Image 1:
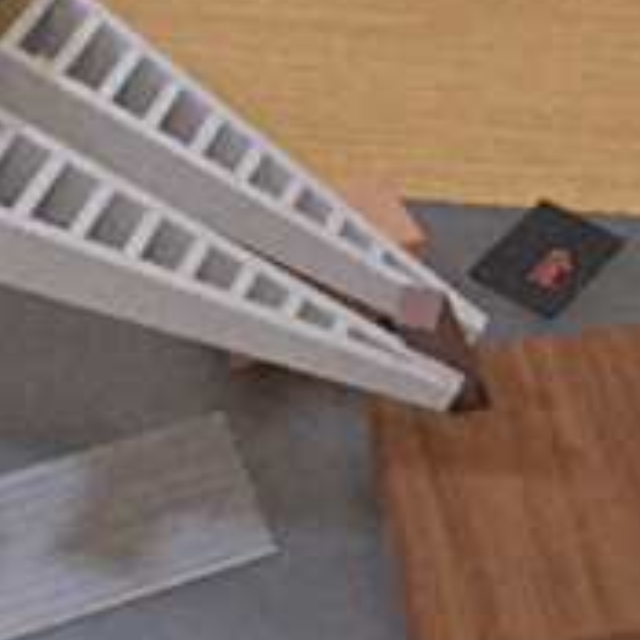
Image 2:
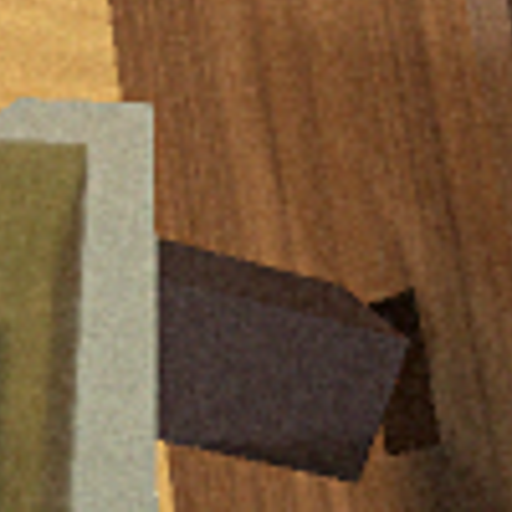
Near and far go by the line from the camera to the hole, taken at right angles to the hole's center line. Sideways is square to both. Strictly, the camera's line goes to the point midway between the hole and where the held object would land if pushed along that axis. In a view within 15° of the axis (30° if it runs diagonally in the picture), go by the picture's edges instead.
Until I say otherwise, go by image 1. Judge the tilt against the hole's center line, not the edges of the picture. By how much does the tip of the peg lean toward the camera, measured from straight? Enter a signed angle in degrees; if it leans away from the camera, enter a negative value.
-20.2°
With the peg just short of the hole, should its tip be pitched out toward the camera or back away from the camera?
Out toward the camera
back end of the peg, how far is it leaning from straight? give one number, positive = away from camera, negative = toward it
-20.2°
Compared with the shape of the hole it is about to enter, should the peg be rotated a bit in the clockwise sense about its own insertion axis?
No
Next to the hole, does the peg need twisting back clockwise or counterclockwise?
counterclockwise
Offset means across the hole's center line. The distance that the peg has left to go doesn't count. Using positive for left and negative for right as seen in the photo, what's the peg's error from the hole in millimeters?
+3 mm
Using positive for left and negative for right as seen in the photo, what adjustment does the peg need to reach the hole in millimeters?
-3 mm
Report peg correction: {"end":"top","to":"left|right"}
{"end":"top","to":"right"}
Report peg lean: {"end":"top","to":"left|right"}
{"end":"top","to":"left"}
